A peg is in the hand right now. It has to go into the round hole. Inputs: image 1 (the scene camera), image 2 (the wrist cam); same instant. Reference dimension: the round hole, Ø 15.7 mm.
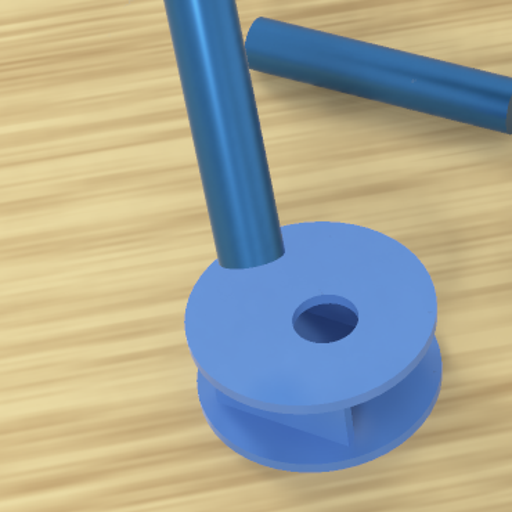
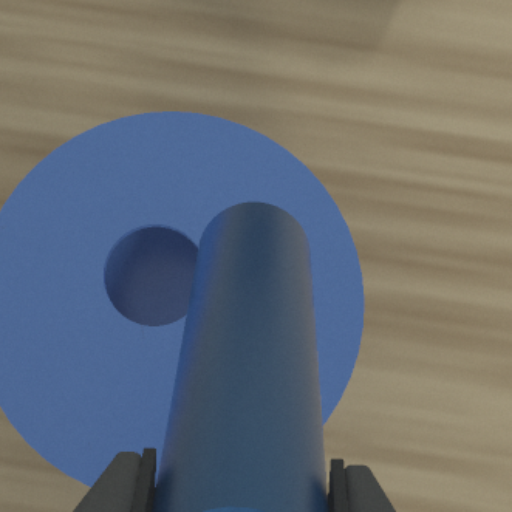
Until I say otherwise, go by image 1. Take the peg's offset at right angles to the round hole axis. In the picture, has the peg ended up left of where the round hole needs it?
Yes

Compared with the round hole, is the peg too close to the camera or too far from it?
Too close

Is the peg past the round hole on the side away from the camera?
No

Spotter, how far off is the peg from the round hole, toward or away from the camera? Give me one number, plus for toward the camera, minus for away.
+2 mm

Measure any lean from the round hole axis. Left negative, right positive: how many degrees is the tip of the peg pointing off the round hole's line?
2°

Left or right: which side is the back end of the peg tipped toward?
Left

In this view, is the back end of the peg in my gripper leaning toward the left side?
Yes

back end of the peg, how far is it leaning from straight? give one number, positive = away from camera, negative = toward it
+26°

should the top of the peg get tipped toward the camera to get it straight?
yes

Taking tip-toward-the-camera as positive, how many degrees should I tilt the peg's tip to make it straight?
-26 degrees
